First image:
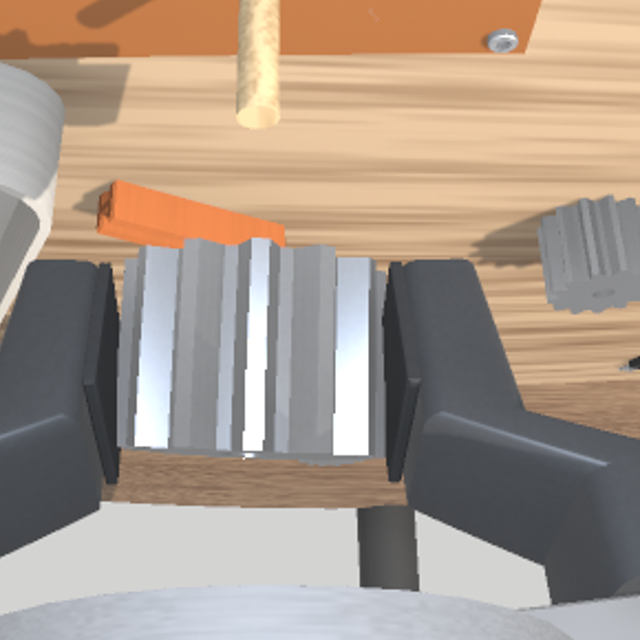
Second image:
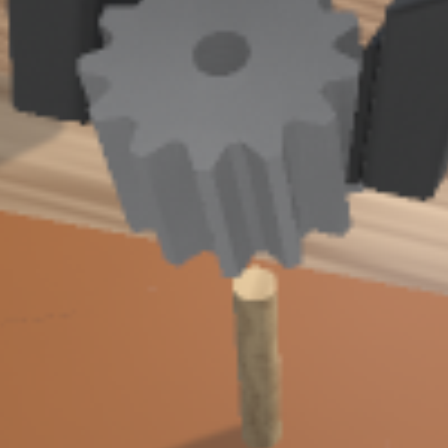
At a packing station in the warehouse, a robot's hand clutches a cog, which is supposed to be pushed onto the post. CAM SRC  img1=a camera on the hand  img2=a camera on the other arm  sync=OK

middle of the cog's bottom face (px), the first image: (255, 271)
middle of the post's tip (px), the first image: (257, 117)
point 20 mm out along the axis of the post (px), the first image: (257, 251)
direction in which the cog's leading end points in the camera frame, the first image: [0.02, -0.93, 0.38]
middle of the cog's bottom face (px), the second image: (247, 168)
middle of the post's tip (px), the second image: (254, 283)
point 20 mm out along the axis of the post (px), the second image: (249, 183)
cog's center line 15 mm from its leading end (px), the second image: (230, 96)
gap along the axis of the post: 22.7 mm
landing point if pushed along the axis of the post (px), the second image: (252, 283)
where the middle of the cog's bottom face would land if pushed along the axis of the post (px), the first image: (256, 117)
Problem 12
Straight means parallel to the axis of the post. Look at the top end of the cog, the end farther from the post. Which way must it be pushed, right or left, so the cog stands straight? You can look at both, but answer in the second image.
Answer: Right
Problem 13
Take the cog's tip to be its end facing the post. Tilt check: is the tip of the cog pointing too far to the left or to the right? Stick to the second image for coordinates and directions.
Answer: right
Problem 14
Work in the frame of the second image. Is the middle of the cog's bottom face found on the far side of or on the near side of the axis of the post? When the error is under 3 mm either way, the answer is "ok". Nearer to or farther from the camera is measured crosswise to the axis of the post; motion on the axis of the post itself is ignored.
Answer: ok
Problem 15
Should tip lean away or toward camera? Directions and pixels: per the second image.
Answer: toward
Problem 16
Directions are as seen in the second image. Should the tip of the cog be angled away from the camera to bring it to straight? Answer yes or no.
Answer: no
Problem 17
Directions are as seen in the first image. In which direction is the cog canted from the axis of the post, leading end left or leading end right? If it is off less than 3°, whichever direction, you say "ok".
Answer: ok
